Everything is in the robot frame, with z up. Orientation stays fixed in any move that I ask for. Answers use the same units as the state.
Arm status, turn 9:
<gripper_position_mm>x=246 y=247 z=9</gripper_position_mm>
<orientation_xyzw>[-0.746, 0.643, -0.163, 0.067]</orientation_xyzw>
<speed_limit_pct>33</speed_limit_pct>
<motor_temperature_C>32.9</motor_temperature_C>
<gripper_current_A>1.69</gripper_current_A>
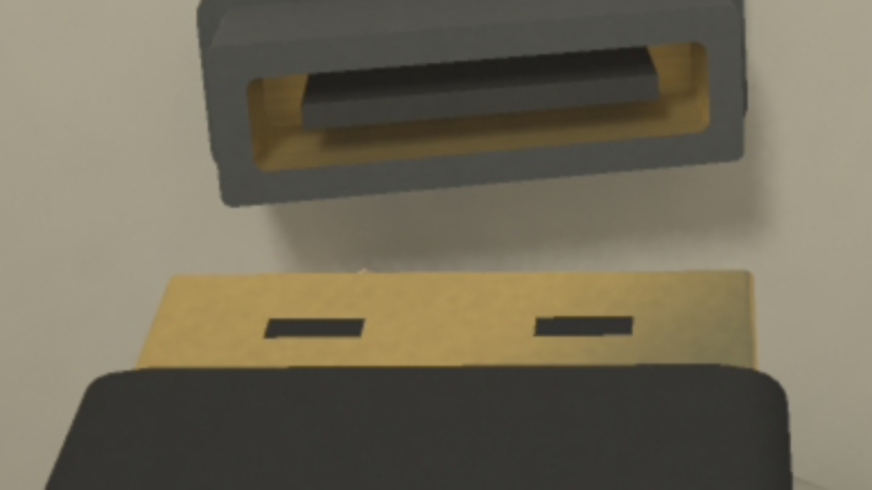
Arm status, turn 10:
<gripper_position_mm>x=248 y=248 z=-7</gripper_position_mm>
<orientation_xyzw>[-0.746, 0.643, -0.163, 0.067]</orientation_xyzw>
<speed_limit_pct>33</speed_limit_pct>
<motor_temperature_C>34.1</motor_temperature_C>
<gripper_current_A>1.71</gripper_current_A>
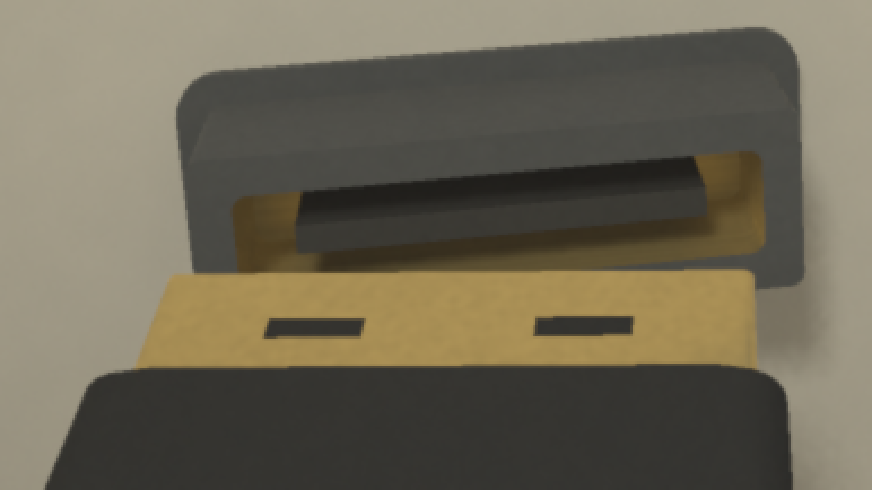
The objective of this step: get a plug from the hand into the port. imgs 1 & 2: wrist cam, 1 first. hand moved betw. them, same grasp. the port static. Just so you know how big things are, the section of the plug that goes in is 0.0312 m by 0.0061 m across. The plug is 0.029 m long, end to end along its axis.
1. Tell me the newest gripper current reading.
1.71 A
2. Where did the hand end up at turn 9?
x=246 y=247 z=9
